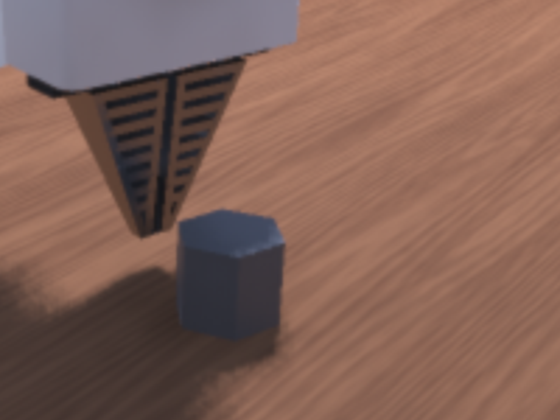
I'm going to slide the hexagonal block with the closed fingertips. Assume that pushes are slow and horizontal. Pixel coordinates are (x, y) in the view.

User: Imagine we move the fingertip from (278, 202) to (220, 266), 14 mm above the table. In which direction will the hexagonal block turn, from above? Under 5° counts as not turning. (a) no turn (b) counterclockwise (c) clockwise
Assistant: b
